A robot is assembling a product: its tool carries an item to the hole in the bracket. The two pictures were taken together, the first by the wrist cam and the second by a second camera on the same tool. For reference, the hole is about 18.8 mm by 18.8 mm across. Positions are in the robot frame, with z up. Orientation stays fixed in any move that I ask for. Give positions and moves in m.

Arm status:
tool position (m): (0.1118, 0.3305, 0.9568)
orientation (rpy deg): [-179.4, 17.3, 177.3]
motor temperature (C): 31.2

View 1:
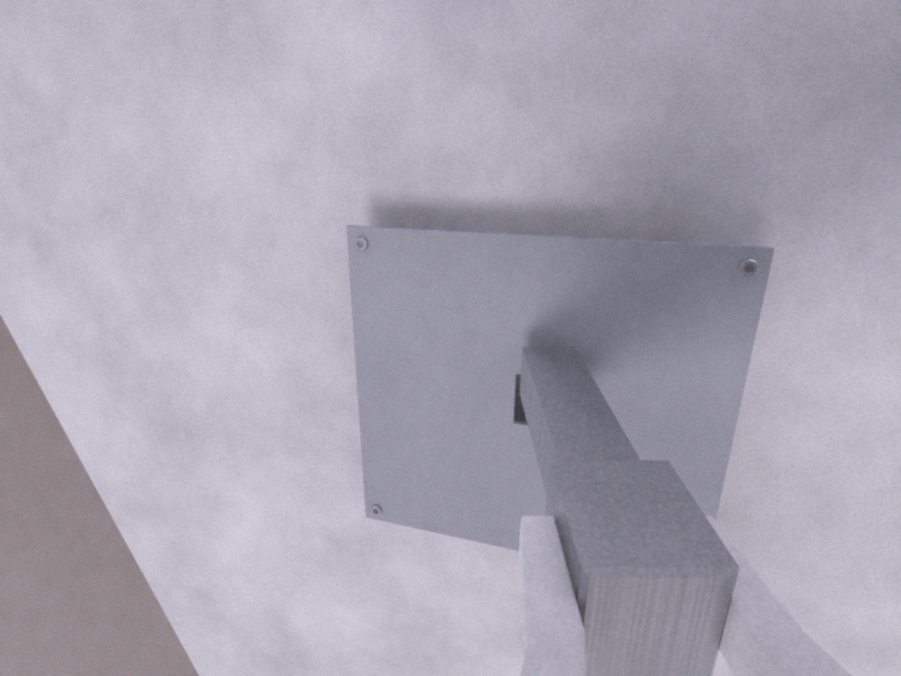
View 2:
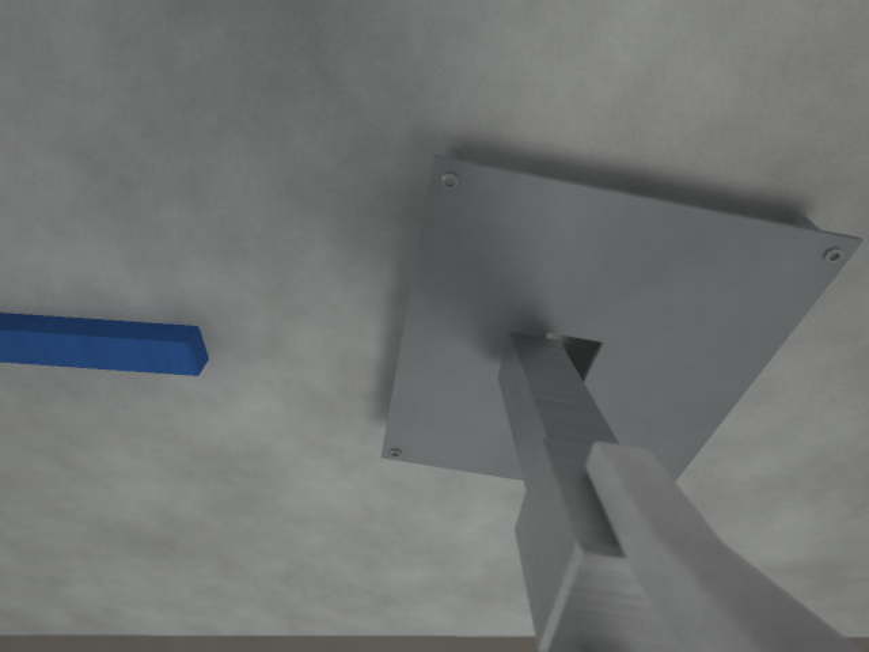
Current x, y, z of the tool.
(0.1118, 0.3305, 0.9568)
